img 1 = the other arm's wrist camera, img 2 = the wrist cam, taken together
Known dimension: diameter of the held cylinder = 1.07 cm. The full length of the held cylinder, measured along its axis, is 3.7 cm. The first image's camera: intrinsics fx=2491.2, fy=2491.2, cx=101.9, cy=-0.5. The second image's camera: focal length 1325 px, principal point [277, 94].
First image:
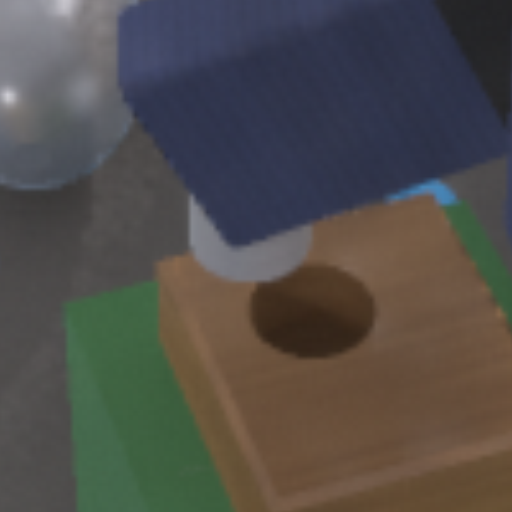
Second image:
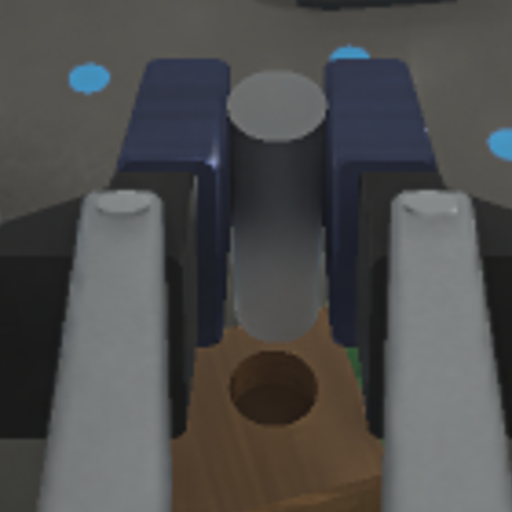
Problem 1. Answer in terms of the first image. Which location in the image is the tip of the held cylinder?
[250, 236]

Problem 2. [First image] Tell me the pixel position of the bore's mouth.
[311, 309]

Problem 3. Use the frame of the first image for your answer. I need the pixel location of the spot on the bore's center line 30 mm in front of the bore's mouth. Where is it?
[318, 64]

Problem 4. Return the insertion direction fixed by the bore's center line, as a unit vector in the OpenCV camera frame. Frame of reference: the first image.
[0.04, 0.75, 0.66]

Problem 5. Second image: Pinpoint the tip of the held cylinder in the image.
[277, 307]

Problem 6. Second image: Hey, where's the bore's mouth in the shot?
[273, 387]

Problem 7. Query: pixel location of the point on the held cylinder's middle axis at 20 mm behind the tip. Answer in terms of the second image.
[277, 205]

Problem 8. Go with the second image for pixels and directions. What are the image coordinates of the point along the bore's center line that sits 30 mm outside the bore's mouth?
[279, 240]

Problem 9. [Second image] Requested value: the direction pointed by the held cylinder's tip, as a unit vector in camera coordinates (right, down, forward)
[0.00, 0.71, 0.71]

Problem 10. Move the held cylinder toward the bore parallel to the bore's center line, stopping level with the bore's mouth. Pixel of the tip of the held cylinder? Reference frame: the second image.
[275, 351]

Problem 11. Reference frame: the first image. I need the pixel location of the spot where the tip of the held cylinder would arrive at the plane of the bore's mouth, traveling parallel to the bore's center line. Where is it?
[249, 310]

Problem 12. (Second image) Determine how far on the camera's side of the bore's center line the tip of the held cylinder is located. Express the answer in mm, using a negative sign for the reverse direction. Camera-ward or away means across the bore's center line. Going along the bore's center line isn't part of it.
-5.6

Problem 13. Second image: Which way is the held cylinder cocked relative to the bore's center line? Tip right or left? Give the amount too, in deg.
1° right

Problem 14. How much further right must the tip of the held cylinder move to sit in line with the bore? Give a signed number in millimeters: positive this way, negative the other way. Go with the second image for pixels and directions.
0.0
